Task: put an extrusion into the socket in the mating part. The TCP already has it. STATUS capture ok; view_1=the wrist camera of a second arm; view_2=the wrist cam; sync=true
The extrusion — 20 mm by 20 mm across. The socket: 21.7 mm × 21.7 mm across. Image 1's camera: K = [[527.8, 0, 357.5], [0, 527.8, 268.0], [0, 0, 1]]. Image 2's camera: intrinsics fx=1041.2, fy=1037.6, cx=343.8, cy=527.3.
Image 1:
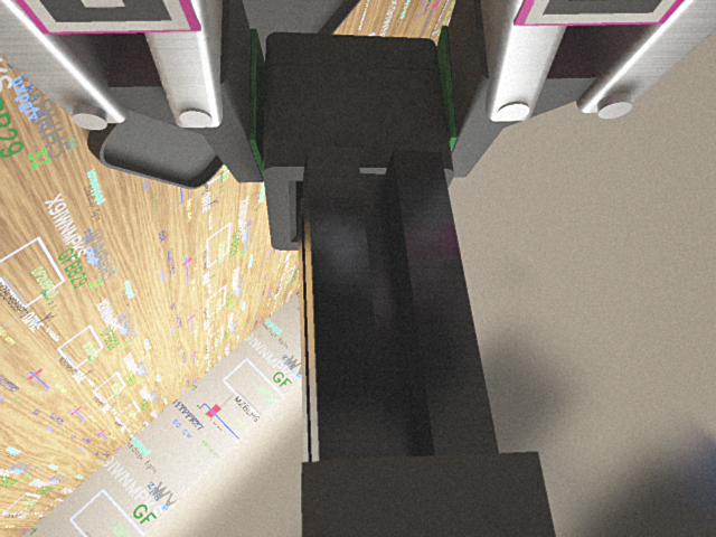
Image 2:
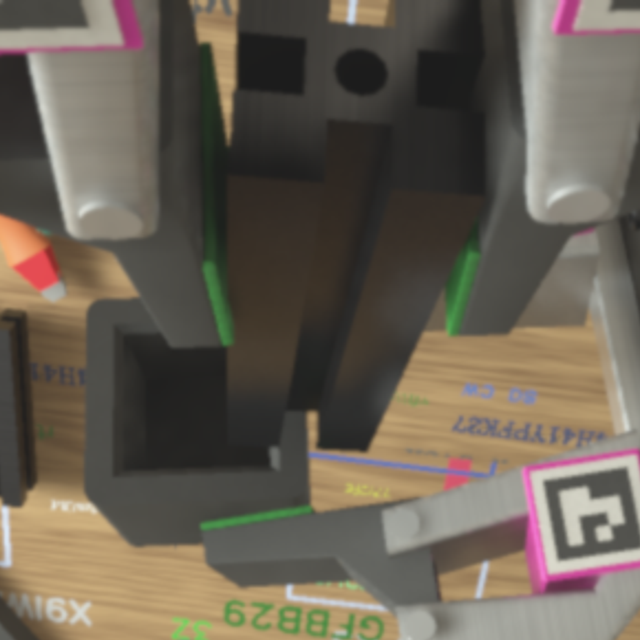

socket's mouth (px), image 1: [352, 214]
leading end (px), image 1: [363, 190]
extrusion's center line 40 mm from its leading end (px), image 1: [389, 447]
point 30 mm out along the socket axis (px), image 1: [361, 370]
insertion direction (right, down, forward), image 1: [-0.05, -0.92, 0.38]
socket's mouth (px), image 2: [195, 395]
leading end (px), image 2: [300, 382]
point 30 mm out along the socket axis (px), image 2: [162, 308]
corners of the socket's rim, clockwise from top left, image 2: [121, 330], [266, 325], [270, 463], [121, 469]
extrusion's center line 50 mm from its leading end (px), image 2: [335, 202]
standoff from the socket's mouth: 4.0 mm
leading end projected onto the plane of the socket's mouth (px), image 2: [300, 392]
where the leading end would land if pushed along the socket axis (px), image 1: [362, 169]

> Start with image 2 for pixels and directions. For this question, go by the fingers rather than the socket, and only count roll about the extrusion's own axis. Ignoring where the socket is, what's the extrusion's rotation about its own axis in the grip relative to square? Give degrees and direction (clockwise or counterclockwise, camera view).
4° clockwise

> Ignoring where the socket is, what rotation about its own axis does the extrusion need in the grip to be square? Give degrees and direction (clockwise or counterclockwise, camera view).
4° counterclockwise

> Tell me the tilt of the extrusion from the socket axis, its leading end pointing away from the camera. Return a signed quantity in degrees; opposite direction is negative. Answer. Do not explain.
2

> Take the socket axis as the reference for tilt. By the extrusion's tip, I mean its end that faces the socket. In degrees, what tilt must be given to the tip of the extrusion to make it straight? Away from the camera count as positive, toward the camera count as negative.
-2°

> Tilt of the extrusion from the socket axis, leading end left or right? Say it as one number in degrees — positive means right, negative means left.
-6

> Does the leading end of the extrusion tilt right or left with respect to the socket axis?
left

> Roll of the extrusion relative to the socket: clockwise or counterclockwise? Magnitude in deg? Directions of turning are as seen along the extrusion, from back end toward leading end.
clockwise, 4°
